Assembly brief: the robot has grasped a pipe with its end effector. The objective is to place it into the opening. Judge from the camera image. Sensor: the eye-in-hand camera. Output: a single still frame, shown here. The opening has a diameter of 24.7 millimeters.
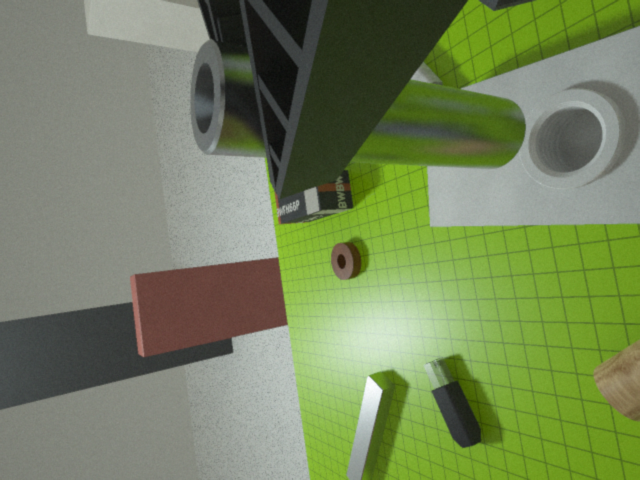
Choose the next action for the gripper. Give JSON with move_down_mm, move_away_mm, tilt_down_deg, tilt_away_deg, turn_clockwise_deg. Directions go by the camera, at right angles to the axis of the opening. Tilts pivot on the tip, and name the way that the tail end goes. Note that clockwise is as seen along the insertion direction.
{"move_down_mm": -0.1, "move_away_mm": -0.2, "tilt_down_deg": 1, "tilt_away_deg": -2, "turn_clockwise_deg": 0}
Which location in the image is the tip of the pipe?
(493, 134)
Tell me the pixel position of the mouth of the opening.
(564, 139)
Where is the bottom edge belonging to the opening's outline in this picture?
(556, 172)
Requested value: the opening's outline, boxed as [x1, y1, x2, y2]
[533, 106, 599, 172]
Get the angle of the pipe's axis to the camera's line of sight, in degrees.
37 degrees
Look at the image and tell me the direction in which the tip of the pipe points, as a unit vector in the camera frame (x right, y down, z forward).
[0.85, -0.06, 0.52]
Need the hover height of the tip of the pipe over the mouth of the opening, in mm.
44.2 mm
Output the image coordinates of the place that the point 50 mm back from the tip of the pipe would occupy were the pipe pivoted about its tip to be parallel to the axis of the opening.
(375, 123)
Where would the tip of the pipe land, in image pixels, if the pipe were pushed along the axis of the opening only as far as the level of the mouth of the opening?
(563, 140)
